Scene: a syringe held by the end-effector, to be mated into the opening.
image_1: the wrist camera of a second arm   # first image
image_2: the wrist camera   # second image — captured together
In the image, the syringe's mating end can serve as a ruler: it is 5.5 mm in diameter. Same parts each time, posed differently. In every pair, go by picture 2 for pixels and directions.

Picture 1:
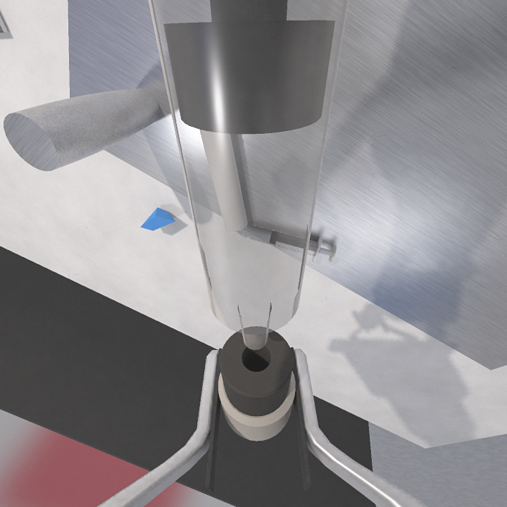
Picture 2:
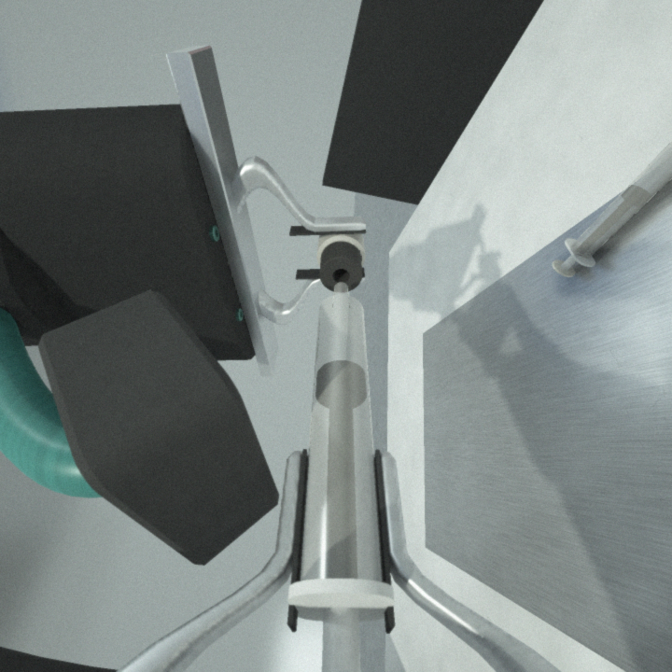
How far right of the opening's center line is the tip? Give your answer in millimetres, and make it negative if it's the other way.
0.1

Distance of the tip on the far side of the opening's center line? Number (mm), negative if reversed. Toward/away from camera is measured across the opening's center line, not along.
-0.1

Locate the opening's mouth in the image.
[340, 276]

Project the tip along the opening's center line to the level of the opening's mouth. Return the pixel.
[341, 275]

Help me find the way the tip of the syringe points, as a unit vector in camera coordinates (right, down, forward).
[0.01, -0.70, 0.72]

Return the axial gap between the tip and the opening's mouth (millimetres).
6.9

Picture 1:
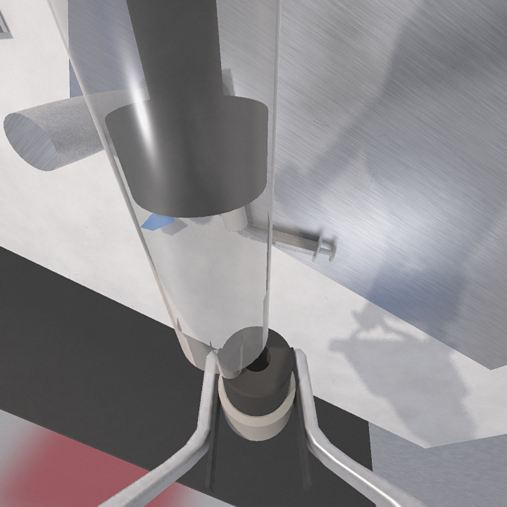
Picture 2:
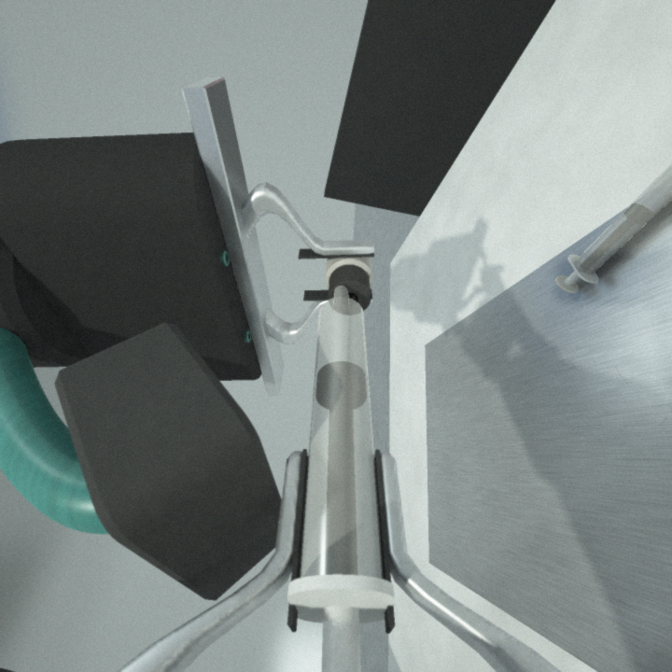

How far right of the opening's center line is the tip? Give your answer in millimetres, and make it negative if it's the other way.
-2.9

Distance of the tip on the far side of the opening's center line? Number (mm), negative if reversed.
-4.9

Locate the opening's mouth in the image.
[349, 299]

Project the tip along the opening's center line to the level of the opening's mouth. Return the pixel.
[341, 287]

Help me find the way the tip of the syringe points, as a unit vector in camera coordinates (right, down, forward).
[0.01, -0.68, 0.73]

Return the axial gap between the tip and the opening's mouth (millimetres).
1.9
